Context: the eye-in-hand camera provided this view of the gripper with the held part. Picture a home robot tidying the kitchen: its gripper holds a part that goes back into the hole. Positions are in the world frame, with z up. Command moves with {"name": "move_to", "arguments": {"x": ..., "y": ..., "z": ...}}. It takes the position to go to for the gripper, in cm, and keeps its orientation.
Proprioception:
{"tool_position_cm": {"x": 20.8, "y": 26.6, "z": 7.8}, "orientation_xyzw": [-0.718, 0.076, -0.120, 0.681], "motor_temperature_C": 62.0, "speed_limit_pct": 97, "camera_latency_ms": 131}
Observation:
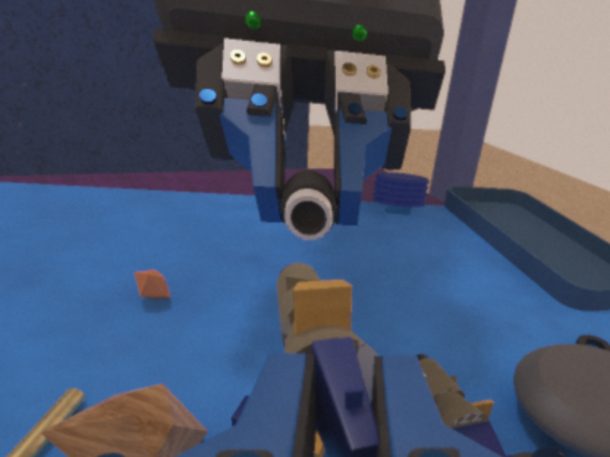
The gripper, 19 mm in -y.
{"name": "move_to", "arguments": {"x": 20.8, "y": 24.7, "z": 7.8}}
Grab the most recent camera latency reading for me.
131 ms
